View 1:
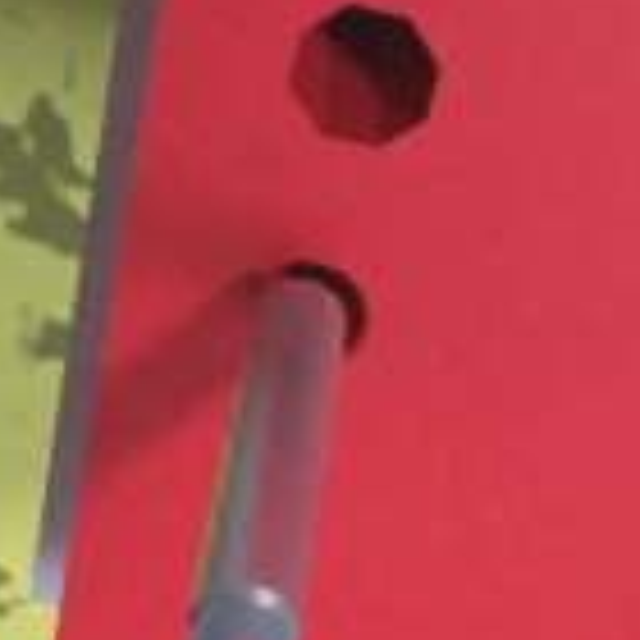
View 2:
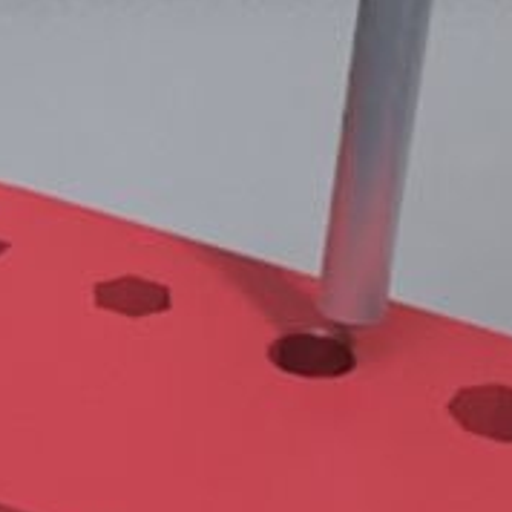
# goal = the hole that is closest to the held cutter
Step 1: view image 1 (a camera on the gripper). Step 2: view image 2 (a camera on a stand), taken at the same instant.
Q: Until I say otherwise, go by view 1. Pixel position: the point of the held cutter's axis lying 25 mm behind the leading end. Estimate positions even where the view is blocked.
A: (254, 567)
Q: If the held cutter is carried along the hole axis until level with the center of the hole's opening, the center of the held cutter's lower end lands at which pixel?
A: (304, 279)
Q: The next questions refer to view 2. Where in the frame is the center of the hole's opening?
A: (311, 352)
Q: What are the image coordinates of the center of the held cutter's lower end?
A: (349, 314)
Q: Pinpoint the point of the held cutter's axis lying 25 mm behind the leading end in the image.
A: (392, 26)
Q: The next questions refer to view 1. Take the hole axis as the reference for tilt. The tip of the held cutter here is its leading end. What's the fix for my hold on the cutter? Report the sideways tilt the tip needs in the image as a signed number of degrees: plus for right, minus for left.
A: -2°
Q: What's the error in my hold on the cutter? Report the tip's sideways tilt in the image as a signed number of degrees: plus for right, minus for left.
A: 2°
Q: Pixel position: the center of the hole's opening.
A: (307, 317)
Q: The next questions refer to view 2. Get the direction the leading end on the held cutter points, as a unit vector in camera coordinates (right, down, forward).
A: [-0.11, 0.91, 0.39]
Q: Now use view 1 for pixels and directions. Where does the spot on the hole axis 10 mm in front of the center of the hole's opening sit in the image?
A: (297, 408)
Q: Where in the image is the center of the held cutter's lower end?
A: (300, 315)
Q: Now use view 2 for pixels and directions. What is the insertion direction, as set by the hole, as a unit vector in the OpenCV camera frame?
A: [-0.08, 0.90, 0.42]
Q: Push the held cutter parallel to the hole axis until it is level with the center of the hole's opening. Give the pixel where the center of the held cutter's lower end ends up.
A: (344, 358)
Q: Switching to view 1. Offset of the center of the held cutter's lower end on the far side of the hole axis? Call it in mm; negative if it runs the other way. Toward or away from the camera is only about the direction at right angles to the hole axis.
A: -2.6
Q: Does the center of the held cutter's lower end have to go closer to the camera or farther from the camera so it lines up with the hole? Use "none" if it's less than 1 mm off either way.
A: Farther
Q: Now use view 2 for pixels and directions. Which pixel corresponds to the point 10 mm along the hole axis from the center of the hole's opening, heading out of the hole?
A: (324, 244)
